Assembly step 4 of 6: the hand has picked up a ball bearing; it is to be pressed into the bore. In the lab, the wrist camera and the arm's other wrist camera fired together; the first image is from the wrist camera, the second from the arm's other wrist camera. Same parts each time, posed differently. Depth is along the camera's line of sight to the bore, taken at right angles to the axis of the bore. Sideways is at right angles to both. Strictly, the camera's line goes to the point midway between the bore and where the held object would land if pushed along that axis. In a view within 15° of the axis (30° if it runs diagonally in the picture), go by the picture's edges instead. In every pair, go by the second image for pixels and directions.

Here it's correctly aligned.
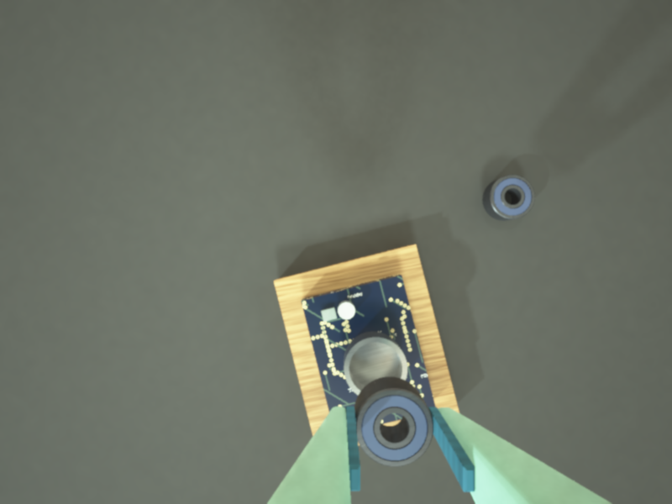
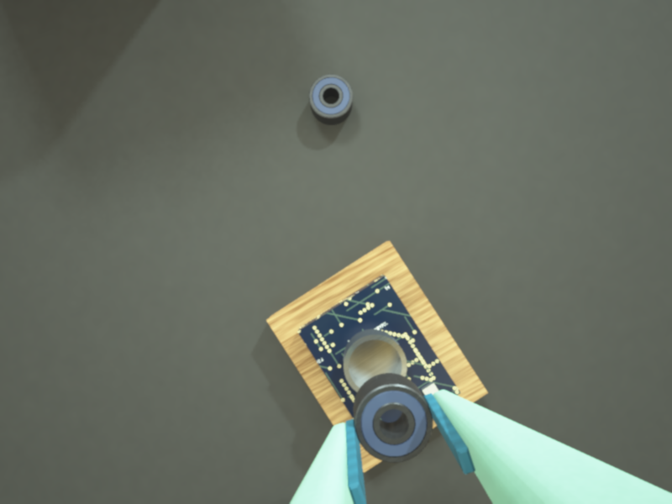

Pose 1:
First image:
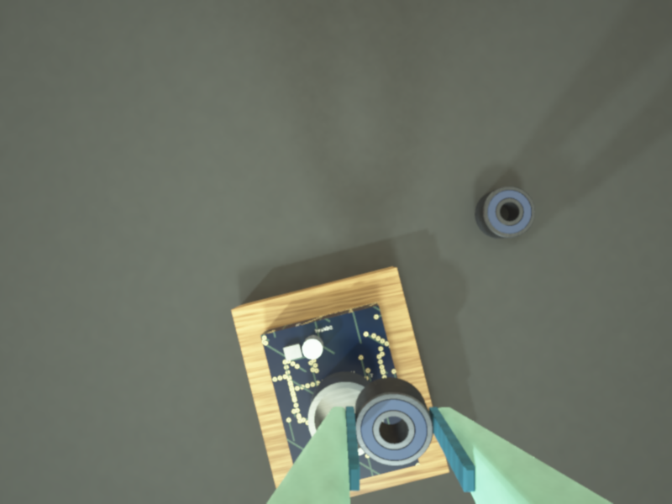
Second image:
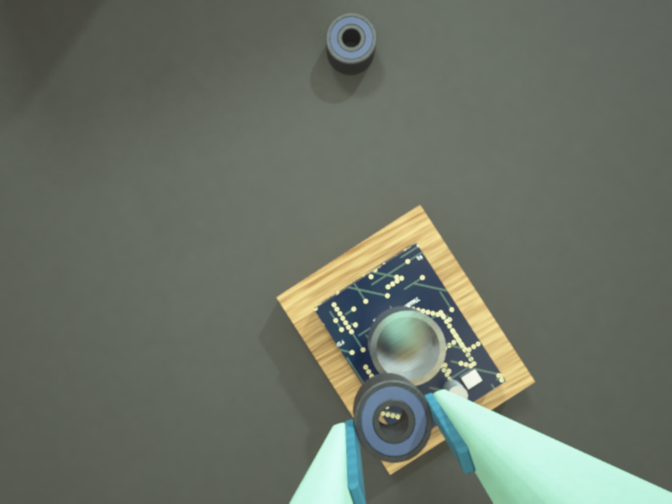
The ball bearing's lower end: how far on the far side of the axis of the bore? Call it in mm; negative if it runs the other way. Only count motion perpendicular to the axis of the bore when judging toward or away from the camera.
7
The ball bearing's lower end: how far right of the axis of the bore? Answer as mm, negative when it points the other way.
-11
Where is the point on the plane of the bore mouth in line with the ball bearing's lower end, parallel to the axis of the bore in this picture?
x=381, y=388
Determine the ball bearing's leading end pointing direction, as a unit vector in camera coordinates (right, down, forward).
[-0.01, 0.13, 0.99]

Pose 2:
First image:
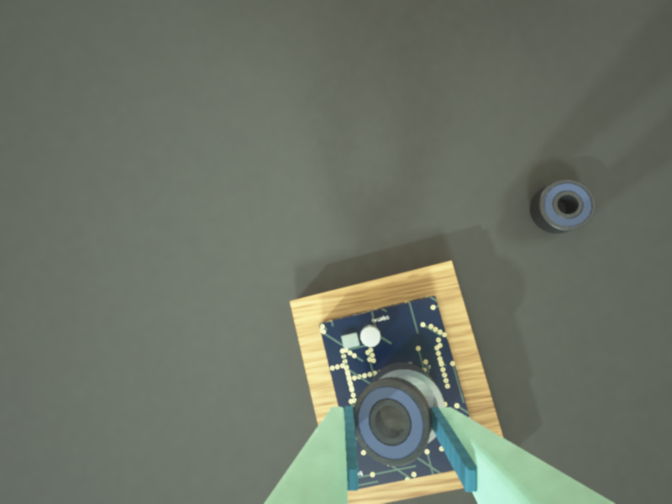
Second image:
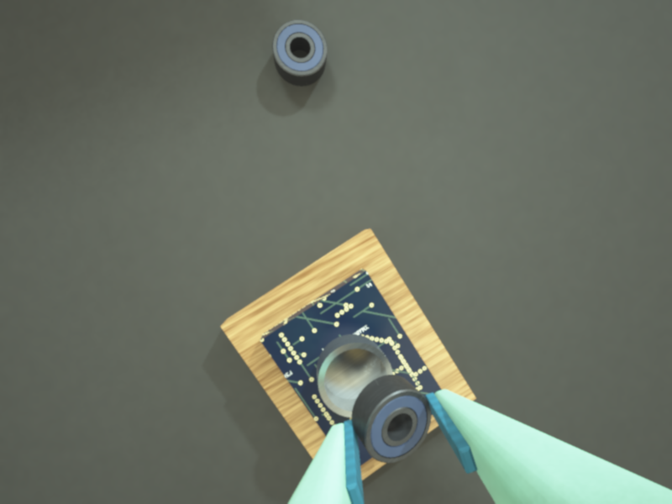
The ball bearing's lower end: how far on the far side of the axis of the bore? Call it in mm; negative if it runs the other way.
3
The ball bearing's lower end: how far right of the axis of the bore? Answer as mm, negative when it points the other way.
4
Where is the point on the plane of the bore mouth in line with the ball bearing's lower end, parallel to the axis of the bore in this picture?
x=372, y=385
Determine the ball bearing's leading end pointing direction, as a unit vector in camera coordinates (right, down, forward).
[-0.37, -0.14, 0.92]

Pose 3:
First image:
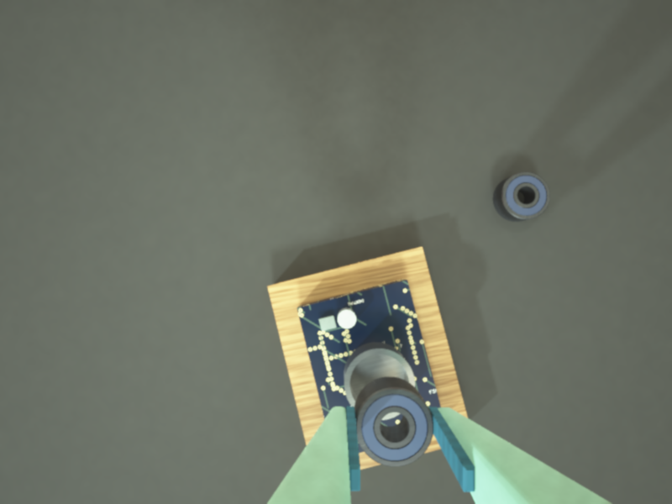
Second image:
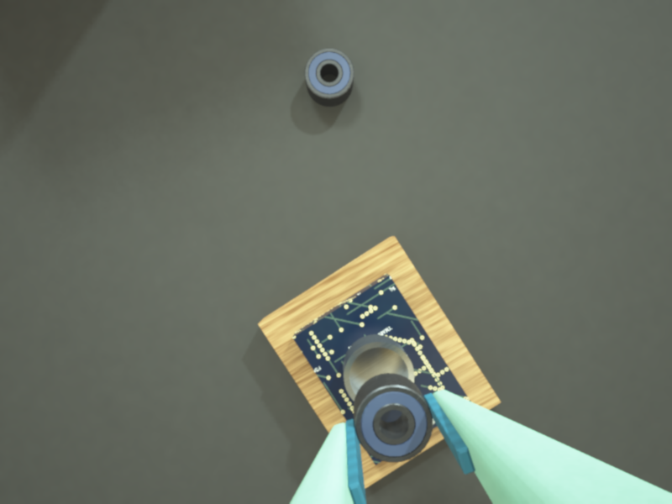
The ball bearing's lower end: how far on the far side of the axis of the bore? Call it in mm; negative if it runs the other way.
0
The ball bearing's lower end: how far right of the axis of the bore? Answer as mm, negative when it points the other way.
0
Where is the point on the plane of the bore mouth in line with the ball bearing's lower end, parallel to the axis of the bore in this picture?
x=378, y=377
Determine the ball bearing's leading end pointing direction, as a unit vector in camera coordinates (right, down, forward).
[0.01, -0.02, 1.00]

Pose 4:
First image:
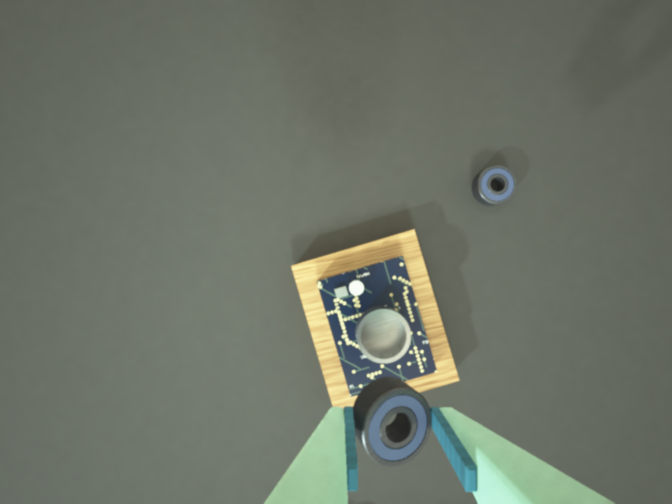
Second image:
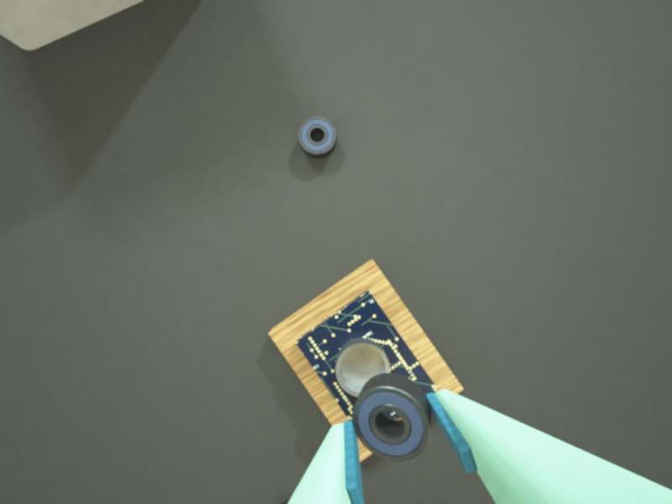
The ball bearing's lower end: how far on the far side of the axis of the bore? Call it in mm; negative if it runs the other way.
-6
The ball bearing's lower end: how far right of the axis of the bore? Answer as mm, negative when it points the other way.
6
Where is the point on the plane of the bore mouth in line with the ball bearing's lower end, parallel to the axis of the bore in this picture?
x=373, y=350
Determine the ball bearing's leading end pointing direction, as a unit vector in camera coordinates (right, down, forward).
[0.31, -0.09, 0.95]

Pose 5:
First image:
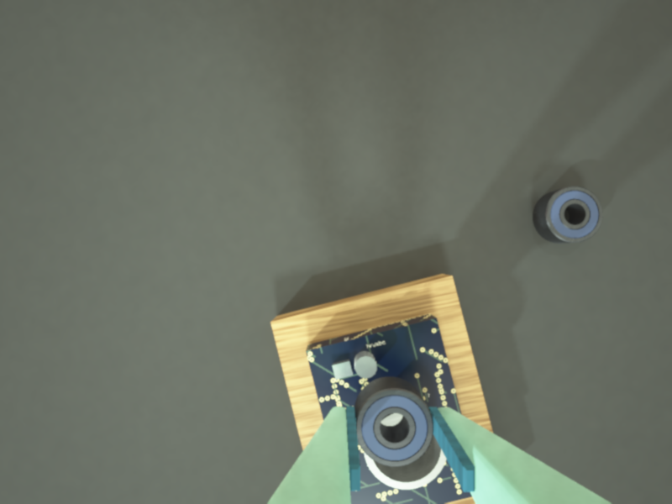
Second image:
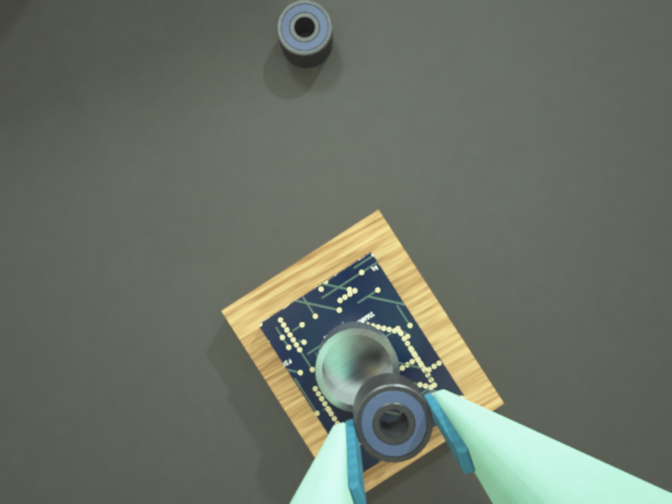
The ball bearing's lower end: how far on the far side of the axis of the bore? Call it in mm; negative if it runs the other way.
10
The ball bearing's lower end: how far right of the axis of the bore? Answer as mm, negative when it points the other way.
5
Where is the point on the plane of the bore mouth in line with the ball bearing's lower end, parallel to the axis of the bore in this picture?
x=387, y=402
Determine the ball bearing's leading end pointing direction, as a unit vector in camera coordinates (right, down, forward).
[0.01, 0.01, 1.00]
